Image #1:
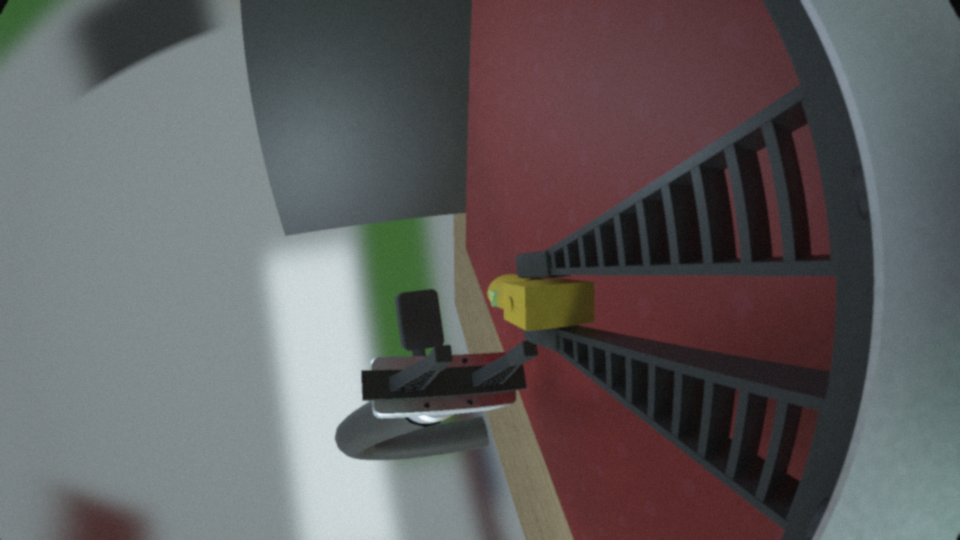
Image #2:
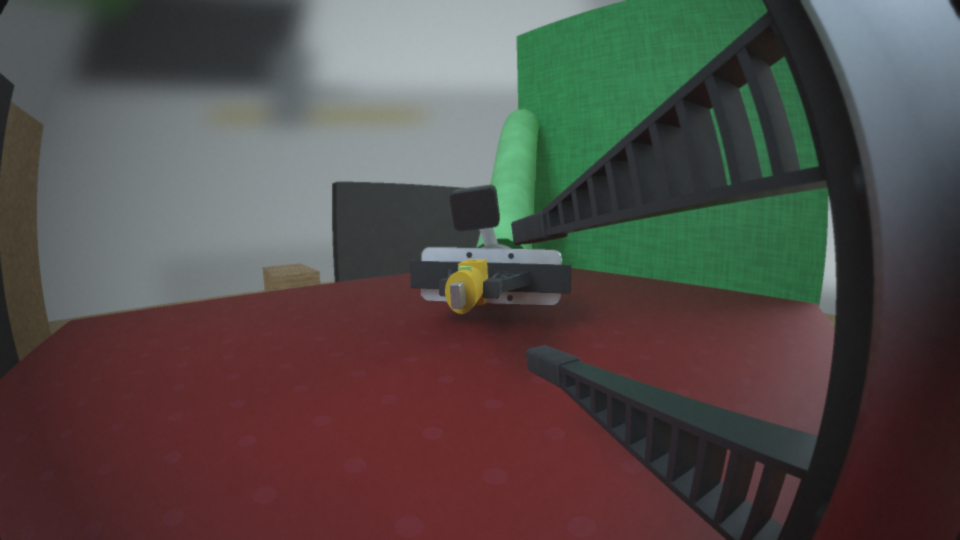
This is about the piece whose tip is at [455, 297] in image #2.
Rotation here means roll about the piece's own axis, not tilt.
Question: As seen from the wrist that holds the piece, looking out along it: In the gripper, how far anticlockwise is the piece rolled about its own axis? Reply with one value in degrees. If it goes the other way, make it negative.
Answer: -4.2
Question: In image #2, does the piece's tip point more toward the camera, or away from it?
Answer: toward
